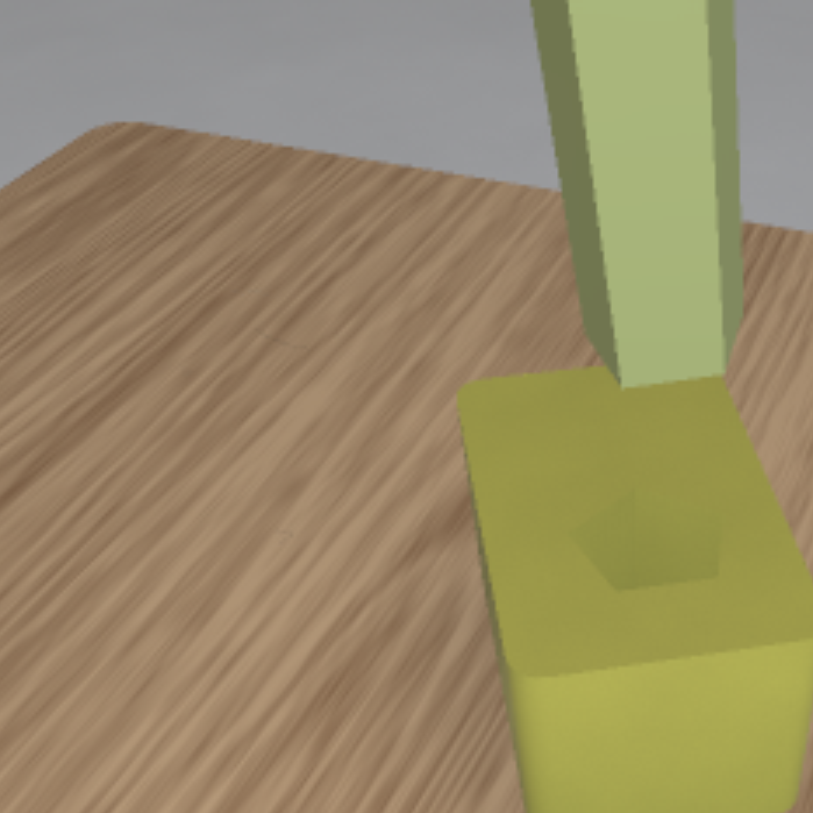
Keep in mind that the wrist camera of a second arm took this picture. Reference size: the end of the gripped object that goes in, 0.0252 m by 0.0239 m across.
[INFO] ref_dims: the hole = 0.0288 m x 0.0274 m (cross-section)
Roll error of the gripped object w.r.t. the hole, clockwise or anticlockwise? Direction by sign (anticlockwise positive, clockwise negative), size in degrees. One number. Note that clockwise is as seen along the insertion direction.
-7

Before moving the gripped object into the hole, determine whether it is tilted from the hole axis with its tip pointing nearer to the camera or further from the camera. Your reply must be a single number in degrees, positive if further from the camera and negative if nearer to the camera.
5

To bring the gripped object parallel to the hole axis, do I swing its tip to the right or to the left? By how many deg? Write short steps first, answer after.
Tip at x=666, y=338
30 mm back along its center line: x=646, y=134
If it were straight, that would be at x=670, y=124
The difference has a component of 23.3 px to the left
At about 7.52 px/mm, that's 23.3 / 7.52 = 3.1 mm
Its top leans asin(3.1 / 30) = 6° that way, so its tip points to the right
Final answer: Left, 6°

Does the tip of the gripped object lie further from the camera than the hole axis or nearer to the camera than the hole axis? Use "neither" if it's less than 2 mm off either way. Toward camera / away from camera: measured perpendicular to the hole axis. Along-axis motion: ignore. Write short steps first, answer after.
Tip at x=666, y=338, hole at x=652, y=539
Gap along the axis ≈ 35.1 mm
Pushed straight in, it lands at x=663, y=524
Its miss has a component of 14.8 px further from the camera
Scale that way ≈ 3.57 px/mm
Offset = 14.8 / 3.57 = 4.1 mm
Final answer: Further
